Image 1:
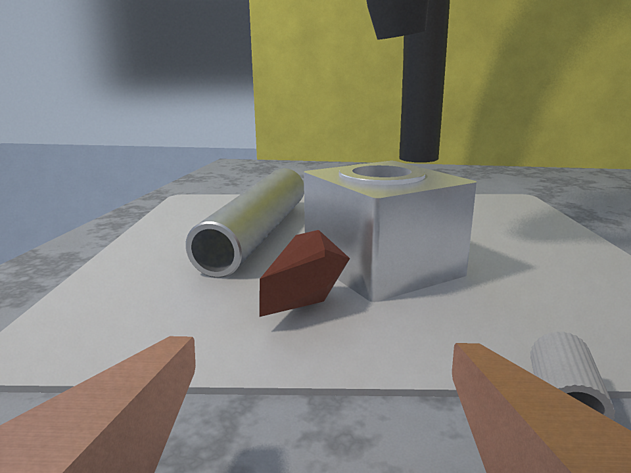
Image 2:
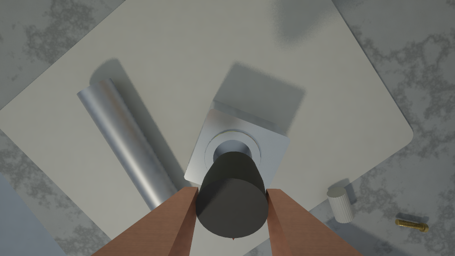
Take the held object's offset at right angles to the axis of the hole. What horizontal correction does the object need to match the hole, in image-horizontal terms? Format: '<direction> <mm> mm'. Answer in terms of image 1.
left 6.9 mm

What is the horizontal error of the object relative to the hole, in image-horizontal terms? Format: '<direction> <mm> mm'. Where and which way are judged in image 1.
right 6.9 mm

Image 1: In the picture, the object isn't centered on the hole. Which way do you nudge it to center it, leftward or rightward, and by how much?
Leftward, 6.9 mm

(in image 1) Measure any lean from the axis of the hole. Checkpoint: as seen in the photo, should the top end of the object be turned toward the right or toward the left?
right

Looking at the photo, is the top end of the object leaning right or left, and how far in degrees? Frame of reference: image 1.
Left, 9°

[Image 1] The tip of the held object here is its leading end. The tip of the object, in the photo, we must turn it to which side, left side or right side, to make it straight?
left

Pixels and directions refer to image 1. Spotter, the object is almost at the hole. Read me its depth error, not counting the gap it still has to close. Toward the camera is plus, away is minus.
-15.1 mm

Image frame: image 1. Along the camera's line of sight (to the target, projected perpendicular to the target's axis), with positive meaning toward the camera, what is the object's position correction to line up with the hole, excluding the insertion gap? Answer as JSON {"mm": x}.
{"mm": 15.1}

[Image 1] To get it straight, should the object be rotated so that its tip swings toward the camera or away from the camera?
Toward the camera

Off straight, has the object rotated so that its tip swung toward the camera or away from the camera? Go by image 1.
Away from the camera
